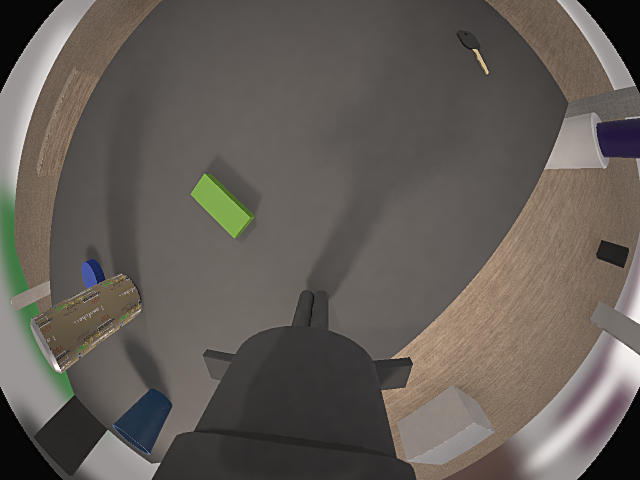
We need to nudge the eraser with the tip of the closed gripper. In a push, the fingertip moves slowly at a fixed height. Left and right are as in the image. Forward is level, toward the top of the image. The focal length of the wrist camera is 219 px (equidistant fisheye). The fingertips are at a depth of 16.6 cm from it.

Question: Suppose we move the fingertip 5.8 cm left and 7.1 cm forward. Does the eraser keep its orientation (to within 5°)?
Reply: No

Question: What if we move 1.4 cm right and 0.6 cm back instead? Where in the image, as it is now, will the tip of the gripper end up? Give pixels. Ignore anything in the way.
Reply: (331, 307)

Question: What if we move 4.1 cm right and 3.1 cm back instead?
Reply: (363, 333)
